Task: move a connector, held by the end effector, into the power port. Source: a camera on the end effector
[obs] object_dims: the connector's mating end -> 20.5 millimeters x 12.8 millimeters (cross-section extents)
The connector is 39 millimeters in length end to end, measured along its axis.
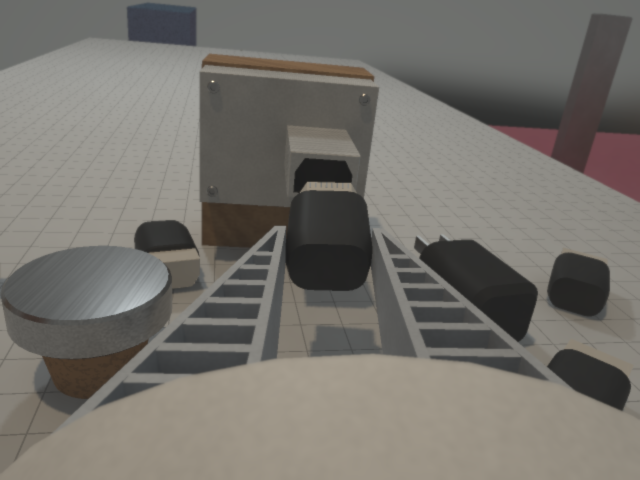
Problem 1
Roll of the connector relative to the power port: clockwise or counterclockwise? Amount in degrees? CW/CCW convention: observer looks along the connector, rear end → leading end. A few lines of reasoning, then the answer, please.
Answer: Across its leading end, its midline runs from [297, 198] to [359, 200]
Matched to the power port, that would run from [297, 196] to [358, 202]
So it's rolled about 4° counterclockwise
Final answer: counterclockwise, 4°
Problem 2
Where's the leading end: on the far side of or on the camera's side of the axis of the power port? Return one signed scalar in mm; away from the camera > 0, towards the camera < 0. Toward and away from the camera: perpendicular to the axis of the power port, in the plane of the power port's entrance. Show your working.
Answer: Leading end at [328, 199], power port at [323, 177]
Gap along the axis ≈ 14.5 mm
Pushed straight in, it lands at [324, 185]
Its miss has a component of 7.9 px away from the camera
Scale that way ≈ 2.65 px/mm
Offset = 7.9 / 2.65 = 3.0 mm
Final answer: 3.0
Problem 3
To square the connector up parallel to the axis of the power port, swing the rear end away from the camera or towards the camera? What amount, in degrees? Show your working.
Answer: Leading end at [328, 199]
30 mm back along its center line: [328, 249]
If it were straight, that would be at [339, 236]
The difference has a component of 10.3 px away from the camera
At about 3.16 px/mm, that's 10.3 / 3.16 = 3.3 mm
Its rear end leans asin(3.3 / 30) = 6° that way, so its leading end points towards the camera
Final answer: towards, 6°
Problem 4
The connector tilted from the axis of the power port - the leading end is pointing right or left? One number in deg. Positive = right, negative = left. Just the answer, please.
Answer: 8
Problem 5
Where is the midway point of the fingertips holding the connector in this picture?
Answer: [328, 243]
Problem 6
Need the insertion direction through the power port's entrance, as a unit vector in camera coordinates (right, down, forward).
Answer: [-0.09, -0.42, 0.90]
